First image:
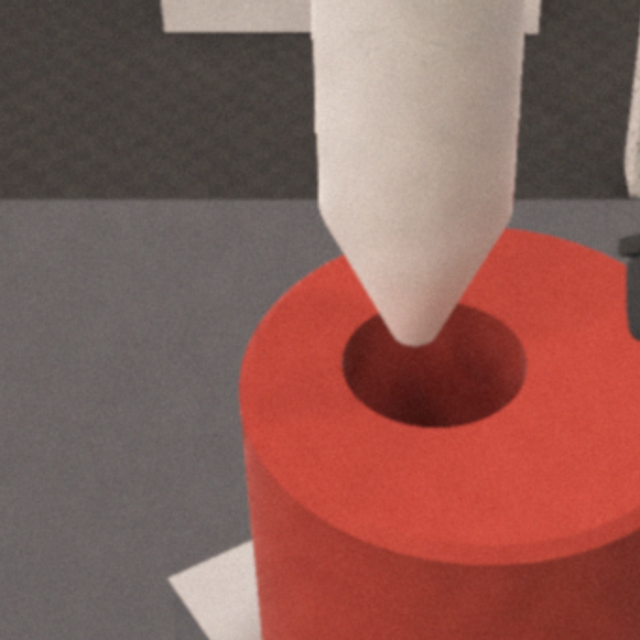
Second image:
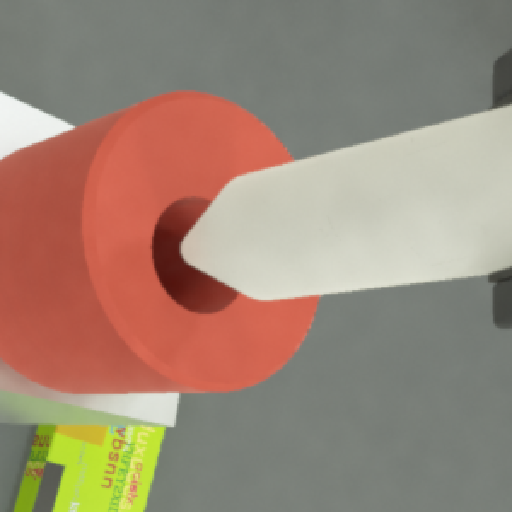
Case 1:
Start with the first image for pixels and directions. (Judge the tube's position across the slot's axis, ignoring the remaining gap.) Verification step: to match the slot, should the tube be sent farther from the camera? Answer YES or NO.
NO
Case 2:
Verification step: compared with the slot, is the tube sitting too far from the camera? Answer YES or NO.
YES
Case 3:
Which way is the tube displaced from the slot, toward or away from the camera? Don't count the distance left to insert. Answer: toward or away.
away
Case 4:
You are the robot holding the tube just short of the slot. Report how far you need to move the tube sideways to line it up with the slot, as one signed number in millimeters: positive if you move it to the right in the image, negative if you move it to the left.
+3 mm
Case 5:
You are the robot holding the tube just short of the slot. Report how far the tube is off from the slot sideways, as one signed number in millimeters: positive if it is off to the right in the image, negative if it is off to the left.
-3 mm
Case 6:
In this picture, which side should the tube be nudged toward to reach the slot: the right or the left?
It should be nudged toward the right.
